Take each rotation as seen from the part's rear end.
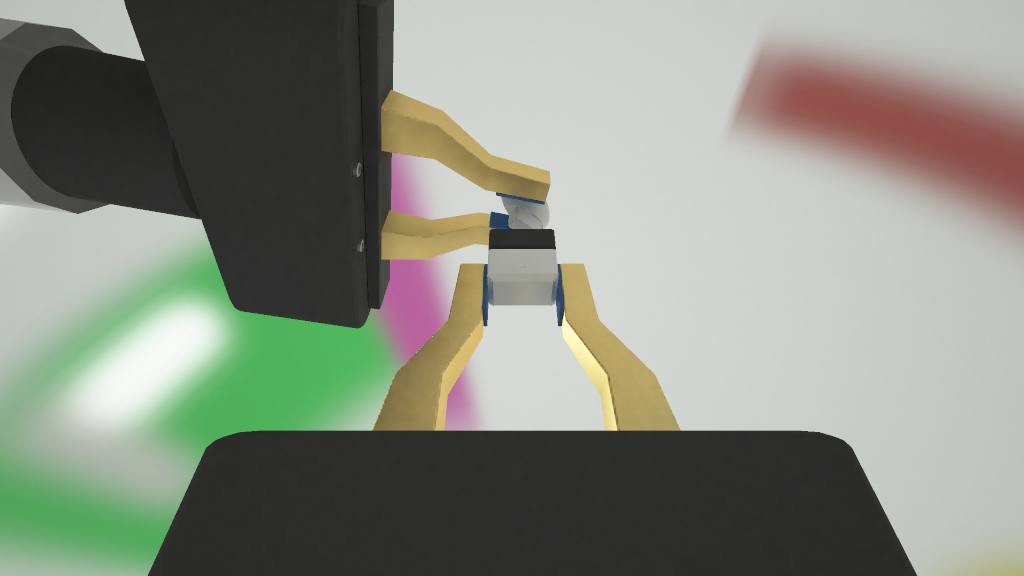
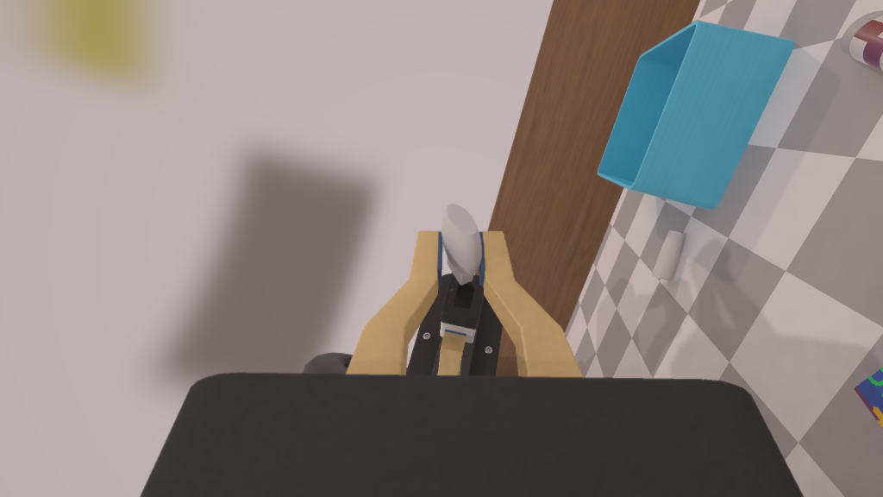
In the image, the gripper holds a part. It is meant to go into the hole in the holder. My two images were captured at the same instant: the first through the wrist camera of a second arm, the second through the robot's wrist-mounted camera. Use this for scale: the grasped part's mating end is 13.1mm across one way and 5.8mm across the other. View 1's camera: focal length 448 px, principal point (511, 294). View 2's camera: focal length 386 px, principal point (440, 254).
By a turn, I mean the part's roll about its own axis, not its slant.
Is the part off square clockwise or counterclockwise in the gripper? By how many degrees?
27 deg counterclockwise
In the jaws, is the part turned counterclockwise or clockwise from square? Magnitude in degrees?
27 deg counterclockwise
